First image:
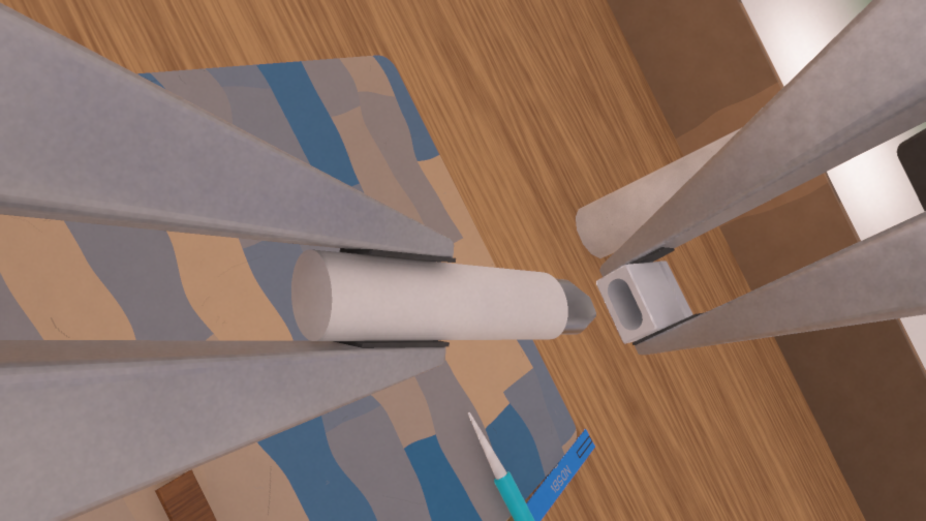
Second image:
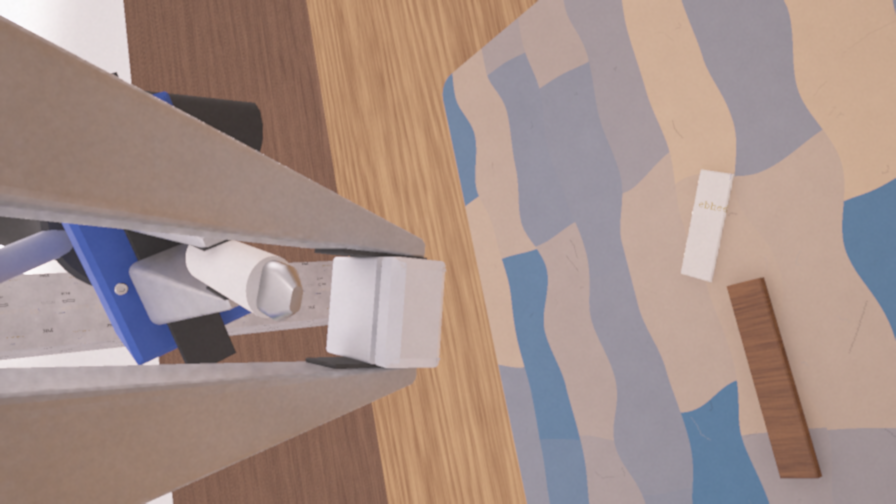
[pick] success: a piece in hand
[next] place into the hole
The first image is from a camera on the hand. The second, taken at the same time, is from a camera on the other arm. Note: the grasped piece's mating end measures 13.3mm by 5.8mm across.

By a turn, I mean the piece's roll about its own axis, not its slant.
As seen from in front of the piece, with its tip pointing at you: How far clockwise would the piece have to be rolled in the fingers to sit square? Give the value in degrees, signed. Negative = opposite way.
-31
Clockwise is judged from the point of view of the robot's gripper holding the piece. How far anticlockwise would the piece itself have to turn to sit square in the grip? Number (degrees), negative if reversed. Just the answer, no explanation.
-31
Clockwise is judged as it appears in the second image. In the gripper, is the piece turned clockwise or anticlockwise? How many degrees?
31 deg clockwise
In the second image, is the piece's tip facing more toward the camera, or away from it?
Toward
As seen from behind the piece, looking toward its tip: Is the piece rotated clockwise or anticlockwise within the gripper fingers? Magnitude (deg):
31 deg anticlockwise
